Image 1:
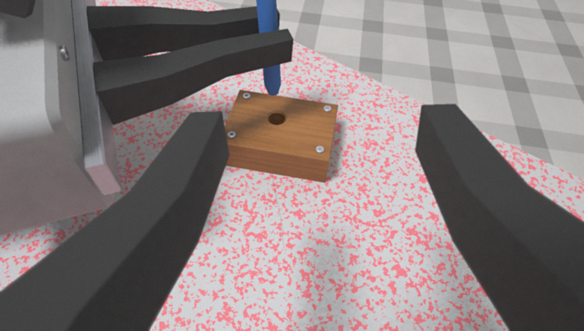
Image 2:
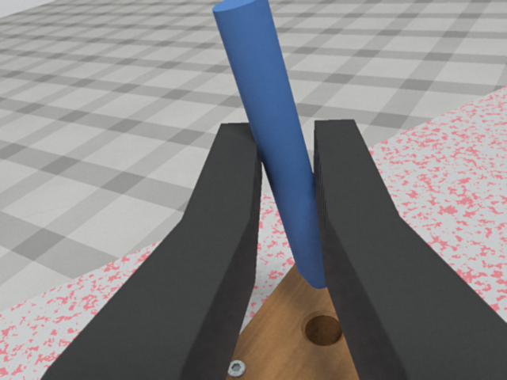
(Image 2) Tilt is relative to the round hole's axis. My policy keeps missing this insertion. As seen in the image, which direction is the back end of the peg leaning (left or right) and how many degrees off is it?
Left, 8 degrees
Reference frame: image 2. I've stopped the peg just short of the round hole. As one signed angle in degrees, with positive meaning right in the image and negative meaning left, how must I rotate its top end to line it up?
8°
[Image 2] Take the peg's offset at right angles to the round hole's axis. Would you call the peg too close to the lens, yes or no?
Yes
